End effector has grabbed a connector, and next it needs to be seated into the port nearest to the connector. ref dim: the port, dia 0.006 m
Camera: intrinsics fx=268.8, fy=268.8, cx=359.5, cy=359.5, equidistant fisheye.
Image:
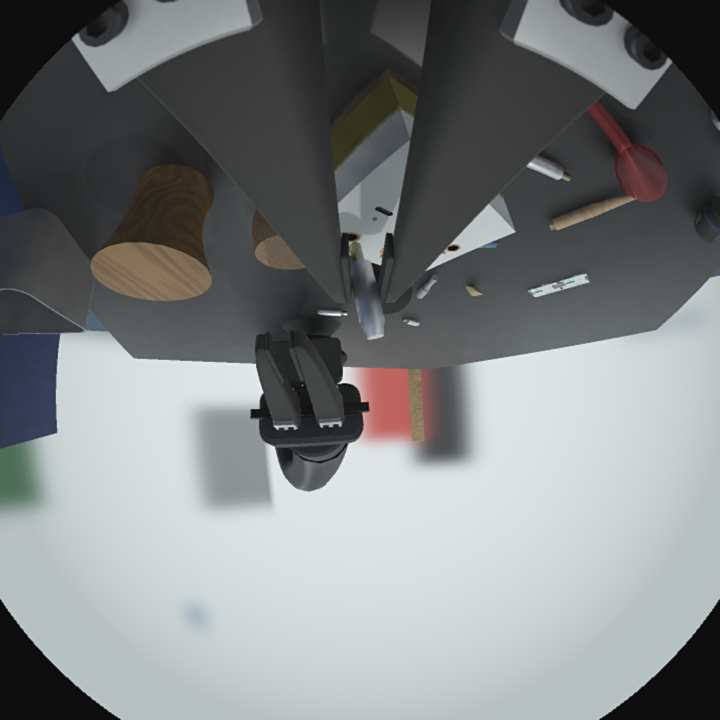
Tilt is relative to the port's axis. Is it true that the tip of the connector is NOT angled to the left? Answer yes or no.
no
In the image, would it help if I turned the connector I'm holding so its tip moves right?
Yes
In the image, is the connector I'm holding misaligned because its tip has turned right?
No
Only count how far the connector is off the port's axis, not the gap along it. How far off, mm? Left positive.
-1 mm
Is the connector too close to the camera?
No.
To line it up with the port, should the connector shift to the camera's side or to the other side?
the camera's side
